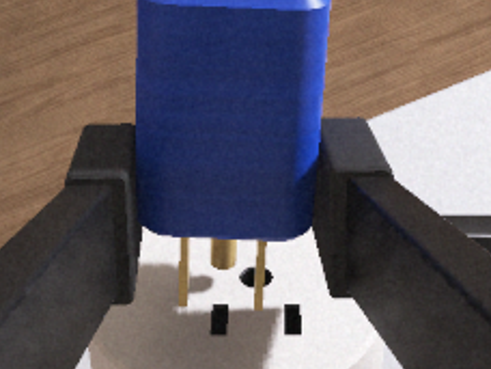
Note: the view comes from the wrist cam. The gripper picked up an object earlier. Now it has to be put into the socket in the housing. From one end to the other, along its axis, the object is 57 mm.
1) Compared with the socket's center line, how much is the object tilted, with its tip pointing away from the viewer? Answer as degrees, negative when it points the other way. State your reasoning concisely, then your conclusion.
Tip at (221, 282)
30 mm back along its center line: (228, 127)
If it were straight, that would be at (216, 140)
The difference has a component of 14.7 px away from the viewer
At about 3.41 px/mm, that's 14.7 / 3.41 = 4.3 mm
Its rear end leans asin(4.3 / 30) = 8° that way, so its tip points toward the viewer
So: -8
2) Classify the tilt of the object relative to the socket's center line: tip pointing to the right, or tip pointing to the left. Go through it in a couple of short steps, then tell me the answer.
Tip at (221, 282)
30 mm back along its center line: (228, 127)
If it were straight, that would be at (216, 140)
The difference has a component of 12.1 px to the right
At about 6.17 px/mm, that's 12.1 / 6.17 = 2.0 mm
Its rear end leans asin(2.0 / 30) = 4° that way, so its tip points to the left
So: left
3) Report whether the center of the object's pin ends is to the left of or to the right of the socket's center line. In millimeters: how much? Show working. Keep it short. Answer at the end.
Tip at (221, 282), socket at (256, 299)
Gap along the axis ≈ 4.2 mm
Pushed straight in, it lands at (222, 300)
Its miss has a component of 33.6 px to the left
Scale that way ≈ 5.63 px/mm
Offset = 33.6 / 5.63 = 6.0 mm
So: 6.0 mm left
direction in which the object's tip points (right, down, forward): [-0.03, 0.91, 0.41]
